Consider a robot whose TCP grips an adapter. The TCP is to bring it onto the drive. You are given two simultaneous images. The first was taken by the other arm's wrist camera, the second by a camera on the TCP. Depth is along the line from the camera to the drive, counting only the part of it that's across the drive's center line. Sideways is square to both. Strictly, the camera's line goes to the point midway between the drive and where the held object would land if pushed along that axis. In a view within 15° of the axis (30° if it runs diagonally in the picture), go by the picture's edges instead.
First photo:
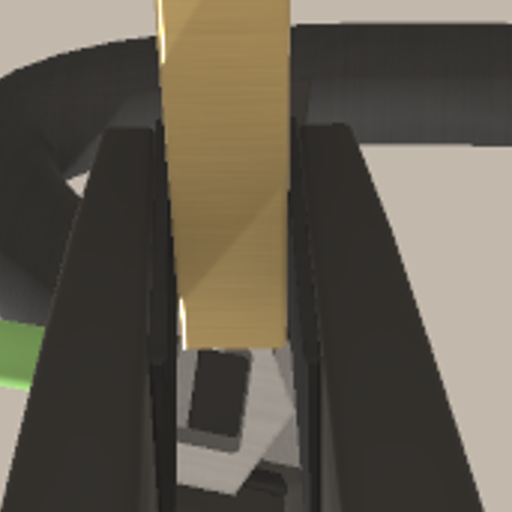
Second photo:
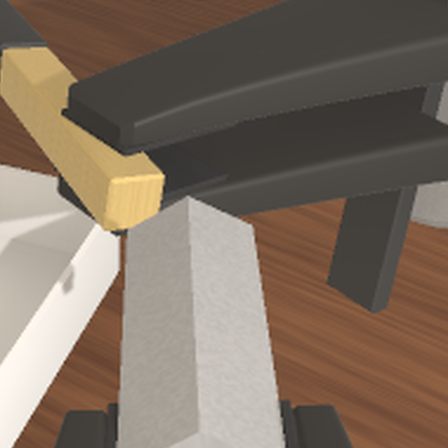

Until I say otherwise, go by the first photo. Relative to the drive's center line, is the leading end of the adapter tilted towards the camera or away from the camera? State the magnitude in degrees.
Towards, 26°
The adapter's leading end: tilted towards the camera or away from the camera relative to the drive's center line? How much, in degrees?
Towards, 26°
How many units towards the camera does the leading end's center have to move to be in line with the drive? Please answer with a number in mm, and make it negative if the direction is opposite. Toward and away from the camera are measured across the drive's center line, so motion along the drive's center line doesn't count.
1.8
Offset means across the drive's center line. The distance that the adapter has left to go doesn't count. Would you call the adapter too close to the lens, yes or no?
No
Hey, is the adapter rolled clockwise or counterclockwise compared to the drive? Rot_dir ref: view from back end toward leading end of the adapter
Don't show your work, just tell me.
Counterclockwise
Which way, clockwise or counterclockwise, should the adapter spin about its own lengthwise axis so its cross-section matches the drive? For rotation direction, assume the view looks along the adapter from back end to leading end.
Clockwise
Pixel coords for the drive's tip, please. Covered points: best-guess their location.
(232, 302)
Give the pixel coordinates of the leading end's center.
(199, 392)
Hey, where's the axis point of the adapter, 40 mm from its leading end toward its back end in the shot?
(205, 390)
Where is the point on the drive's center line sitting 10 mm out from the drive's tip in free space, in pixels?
(234, 355)
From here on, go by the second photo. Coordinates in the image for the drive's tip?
(135, 204)
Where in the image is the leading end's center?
(191, 257)
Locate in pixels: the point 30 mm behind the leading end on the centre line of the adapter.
(198, 397)
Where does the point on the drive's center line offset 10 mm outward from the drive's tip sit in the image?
(163, 238)
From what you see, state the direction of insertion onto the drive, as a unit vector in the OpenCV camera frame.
[-0.37, -0.40, 0.84]
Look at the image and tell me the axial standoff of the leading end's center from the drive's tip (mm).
20.9 mm
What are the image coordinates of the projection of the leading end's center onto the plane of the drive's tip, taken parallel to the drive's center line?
(128, 184)
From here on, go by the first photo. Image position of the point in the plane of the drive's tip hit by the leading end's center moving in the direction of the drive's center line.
(191, 285)
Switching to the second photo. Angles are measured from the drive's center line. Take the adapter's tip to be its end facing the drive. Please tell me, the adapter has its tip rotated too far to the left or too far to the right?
Too far to the right.
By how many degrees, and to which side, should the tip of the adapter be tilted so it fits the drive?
19° to the left
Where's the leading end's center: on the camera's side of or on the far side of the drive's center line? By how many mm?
Camera's side, 3.9 mm
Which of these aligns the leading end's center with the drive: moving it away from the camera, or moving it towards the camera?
Away
